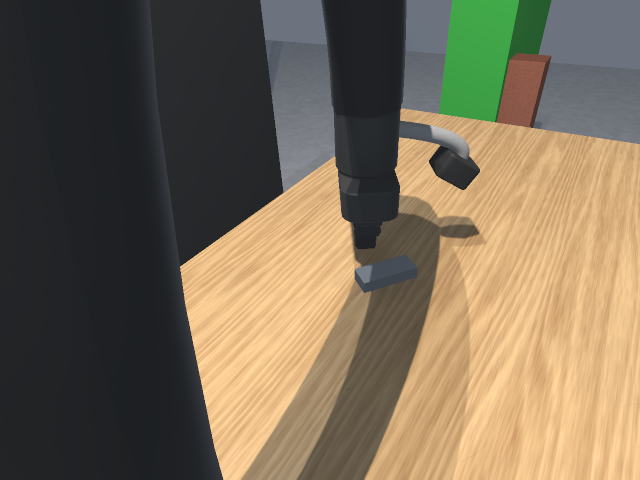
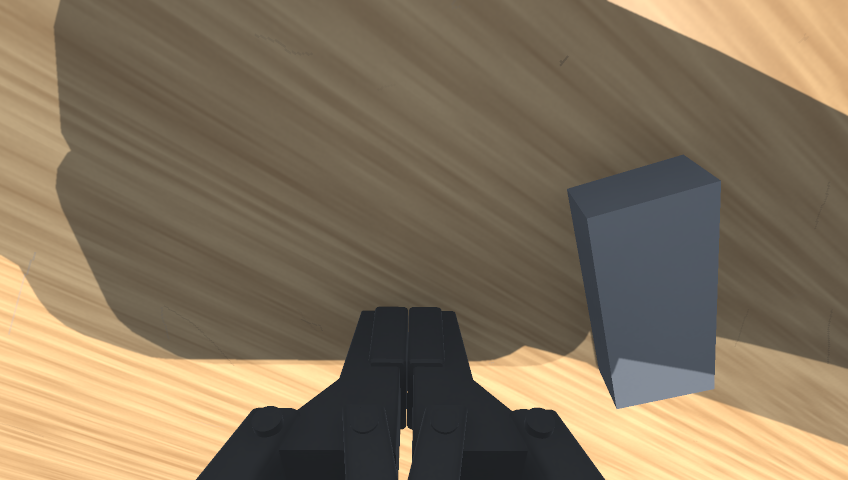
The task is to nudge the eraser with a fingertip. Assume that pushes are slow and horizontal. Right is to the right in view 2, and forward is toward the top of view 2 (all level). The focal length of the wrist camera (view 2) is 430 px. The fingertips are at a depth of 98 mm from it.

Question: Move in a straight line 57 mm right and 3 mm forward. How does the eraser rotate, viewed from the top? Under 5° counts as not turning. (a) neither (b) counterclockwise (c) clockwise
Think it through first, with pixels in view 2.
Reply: The push goes from (408, 341) to (663, 329).
In view 2, it goes mostly right.
The center of mass is at (646, 296).
The push's line passes below the center of mass.
Pushing right, below the center of mass, turns it counterclockwise.
Answer: b

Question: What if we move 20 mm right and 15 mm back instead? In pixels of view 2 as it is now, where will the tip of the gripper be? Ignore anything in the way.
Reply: (489, 384)

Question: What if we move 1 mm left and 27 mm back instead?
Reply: (406, 415)
